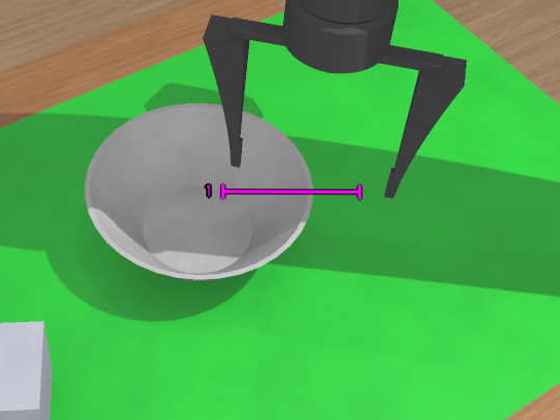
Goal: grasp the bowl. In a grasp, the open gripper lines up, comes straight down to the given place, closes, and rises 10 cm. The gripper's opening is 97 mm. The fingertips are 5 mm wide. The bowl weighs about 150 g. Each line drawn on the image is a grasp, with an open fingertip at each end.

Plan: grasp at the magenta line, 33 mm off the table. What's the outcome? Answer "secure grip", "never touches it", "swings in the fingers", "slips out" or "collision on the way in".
swings in the fingers
